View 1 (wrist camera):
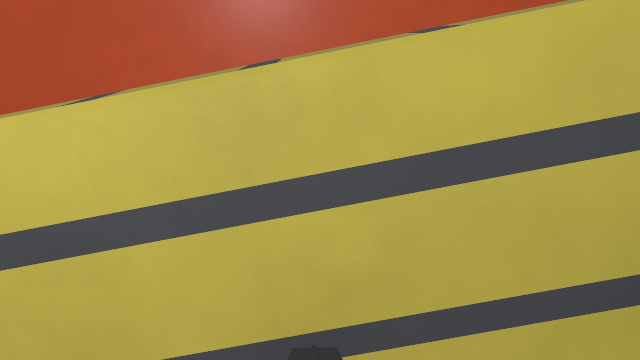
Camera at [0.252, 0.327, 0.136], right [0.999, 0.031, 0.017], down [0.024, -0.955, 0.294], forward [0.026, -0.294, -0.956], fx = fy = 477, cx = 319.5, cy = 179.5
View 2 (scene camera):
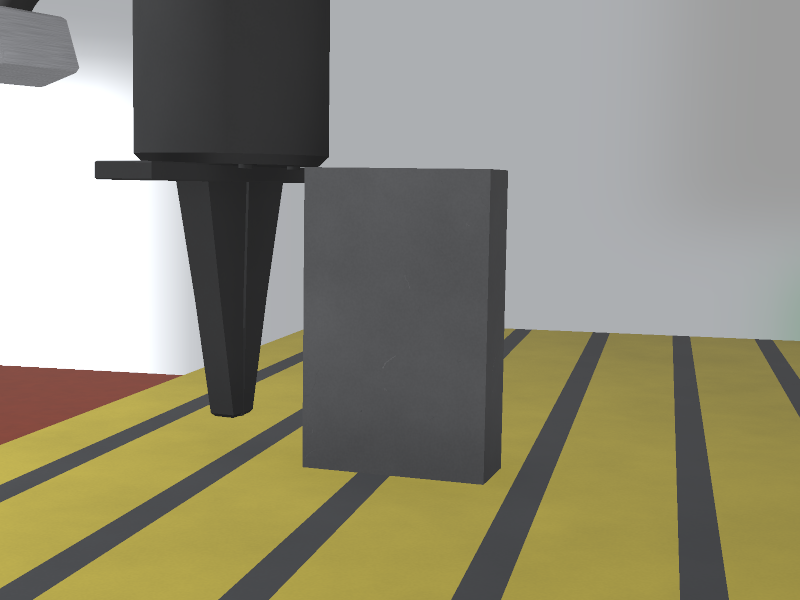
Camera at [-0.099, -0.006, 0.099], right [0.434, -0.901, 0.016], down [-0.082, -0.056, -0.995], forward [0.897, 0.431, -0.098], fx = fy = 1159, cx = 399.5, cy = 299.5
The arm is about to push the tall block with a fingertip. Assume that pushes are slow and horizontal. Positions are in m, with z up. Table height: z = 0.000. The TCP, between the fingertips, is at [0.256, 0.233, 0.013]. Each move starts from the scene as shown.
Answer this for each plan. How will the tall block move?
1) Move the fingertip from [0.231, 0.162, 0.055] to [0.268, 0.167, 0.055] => It starts to tip over.
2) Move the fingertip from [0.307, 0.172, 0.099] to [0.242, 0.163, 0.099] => It starts to tip over.
